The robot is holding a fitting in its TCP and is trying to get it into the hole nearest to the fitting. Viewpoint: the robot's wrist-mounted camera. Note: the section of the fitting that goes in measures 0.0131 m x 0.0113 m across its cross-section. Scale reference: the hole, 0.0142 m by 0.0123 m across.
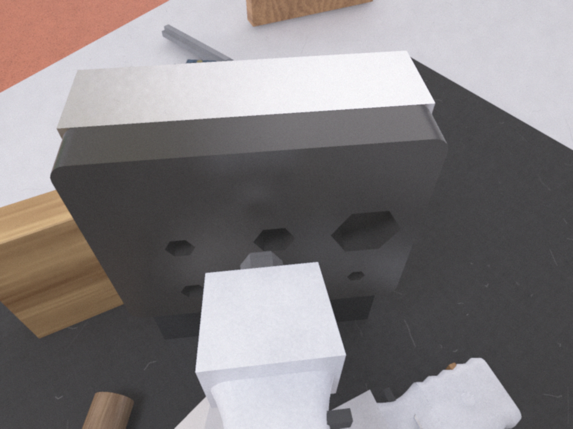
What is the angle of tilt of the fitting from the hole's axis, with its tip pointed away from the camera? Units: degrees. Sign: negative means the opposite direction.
0
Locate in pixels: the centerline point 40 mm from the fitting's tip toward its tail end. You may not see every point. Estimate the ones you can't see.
(274, 394)
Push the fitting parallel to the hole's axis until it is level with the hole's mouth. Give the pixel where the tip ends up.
(259, 235)
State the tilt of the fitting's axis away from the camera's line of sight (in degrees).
56°
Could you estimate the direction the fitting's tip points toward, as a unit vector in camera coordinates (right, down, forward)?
[-0.12, -0.76, 0.64]
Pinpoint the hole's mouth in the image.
(274, 240)
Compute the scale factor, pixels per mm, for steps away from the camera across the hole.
1.8
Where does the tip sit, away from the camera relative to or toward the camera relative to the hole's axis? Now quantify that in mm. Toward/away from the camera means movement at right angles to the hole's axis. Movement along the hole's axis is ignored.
toward, 3.7 mm
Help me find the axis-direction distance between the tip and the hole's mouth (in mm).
10.4 mm
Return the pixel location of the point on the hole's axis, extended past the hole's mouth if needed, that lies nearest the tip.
(277, 266)
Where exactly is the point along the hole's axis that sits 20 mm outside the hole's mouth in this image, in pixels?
(280, 293)
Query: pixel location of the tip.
(261, 261)
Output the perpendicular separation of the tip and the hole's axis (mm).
6.1 mm
